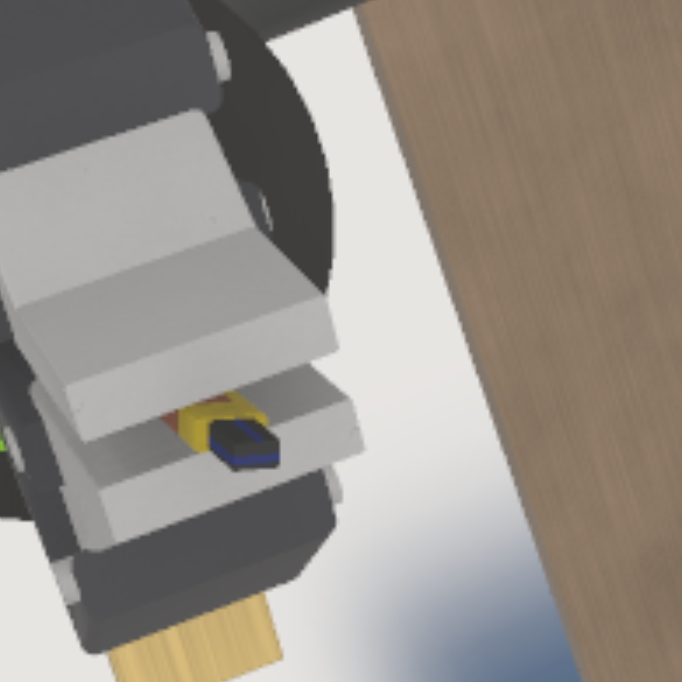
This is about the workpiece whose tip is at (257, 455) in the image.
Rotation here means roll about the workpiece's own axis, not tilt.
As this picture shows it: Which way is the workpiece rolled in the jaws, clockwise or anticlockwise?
clockwise
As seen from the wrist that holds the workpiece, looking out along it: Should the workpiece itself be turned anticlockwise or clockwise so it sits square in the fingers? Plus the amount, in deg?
clockwise, 17°
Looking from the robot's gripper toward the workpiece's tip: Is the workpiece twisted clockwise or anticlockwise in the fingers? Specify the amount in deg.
anticlockwise, 17°
